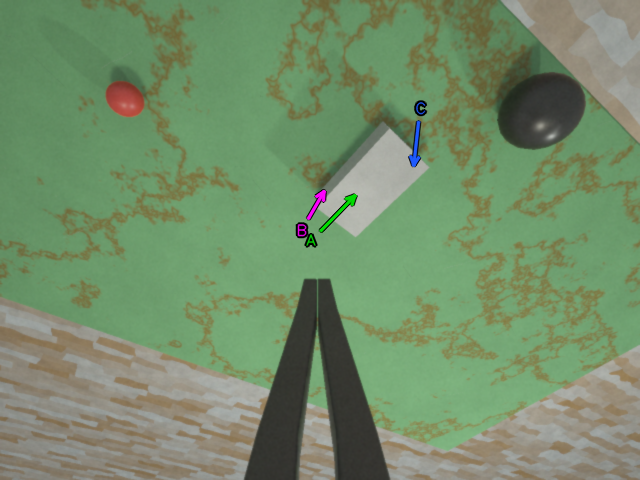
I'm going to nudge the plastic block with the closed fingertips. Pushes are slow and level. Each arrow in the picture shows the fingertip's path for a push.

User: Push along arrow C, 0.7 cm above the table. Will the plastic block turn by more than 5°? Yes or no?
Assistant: Yes
